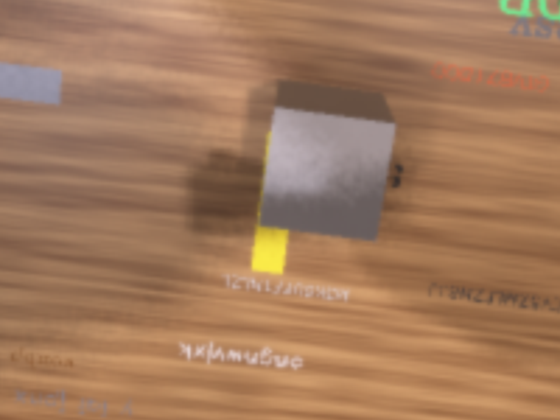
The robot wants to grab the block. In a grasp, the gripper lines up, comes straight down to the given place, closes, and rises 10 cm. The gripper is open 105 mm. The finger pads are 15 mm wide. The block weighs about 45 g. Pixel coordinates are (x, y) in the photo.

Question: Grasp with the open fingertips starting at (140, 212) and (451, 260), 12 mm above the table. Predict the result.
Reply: The fingers miss it, and close on air.
